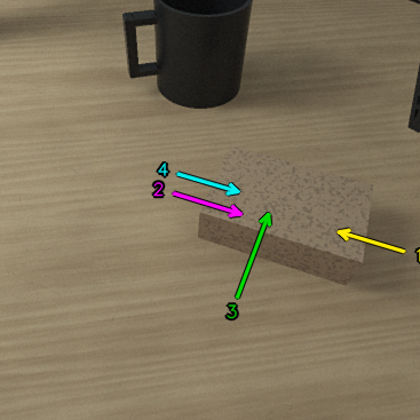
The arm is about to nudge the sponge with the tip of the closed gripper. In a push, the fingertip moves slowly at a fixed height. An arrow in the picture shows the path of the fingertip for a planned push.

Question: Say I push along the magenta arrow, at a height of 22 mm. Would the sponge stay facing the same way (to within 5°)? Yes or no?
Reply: No
